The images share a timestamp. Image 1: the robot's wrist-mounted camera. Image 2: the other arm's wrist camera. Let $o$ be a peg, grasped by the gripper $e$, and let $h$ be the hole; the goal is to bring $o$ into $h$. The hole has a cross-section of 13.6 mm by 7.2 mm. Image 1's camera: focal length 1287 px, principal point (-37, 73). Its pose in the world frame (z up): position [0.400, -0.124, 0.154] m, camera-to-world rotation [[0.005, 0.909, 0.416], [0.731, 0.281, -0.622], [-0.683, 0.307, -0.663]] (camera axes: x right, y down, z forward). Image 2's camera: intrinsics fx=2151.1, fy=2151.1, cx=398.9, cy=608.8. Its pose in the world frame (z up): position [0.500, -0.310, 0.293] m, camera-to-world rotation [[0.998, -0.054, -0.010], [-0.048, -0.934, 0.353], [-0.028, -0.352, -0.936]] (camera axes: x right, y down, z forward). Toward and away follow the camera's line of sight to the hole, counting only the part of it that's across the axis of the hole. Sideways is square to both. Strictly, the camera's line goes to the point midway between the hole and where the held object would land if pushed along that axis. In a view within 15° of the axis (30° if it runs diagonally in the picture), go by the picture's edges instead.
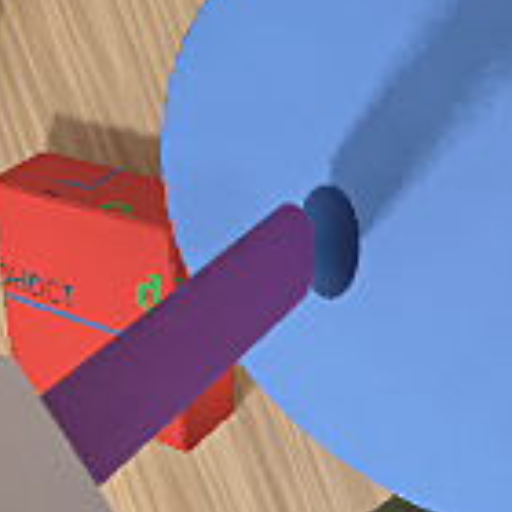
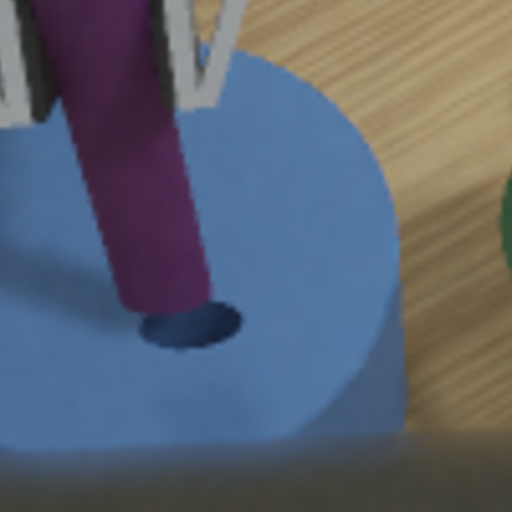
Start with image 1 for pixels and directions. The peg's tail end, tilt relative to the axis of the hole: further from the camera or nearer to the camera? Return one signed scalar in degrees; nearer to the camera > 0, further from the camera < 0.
1.5
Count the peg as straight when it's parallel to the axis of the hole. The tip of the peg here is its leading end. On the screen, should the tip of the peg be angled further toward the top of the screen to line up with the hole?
No
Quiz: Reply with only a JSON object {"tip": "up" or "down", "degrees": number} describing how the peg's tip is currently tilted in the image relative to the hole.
{"tip": "up", "degrees": 1.6}
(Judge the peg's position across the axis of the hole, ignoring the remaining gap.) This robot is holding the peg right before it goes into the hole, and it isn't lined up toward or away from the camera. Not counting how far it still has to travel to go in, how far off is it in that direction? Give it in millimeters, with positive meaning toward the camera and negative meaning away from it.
+1.7 mm
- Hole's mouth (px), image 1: (328, 242)
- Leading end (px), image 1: (289, 255)
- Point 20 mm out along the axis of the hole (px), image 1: (223, 325)
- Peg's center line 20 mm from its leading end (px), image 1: (181, 347)
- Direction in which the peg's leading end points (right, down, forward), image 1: [0.66, -0.31, 0.69]
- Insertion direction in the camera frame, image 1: [0.68, -0.31, 0.66]
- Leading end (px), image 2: (166, 296)
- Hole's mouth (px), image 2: (191, 324)
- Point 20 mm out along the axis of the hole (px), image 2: (171, 246)
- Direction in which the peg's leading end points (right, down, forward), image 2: [0.03, 0.39, 0.92]
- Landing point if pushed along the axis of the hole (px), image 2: (174, 326)
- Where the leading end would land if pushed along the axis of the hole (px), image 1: (329, 224)
